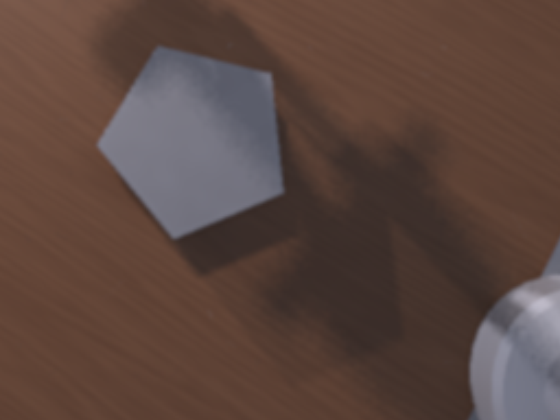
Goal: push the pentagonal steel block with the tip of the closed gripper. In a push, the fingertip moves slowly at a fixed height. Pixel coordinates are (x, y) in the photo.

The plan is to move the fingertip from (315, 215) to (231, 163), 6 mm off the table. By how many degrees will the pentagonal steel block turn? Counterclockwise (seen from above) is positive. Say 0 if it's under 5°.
0
